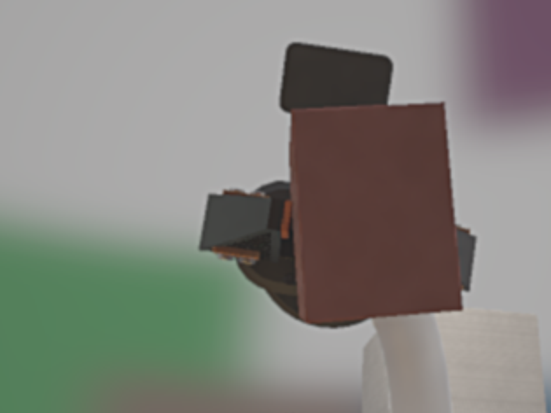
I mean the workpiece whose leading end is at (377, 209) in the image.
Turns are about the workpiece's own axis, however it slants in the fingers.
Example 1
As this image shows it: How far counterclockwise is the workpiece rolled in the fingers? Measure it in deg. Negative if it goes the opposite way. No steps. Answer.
13.0
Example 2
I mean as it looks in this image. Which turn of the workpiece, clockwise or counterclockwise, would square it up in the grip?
clockwise
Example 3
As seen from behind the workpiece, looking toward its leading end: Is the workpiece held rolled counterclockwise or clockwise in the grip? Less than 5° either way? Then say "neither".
clockwise
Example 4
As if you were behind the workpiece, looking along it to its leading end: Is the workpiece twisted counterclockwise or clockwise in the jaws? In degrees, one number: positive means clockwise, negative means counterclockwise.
13.0
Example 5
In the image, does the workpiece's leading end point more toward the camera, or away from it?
toward
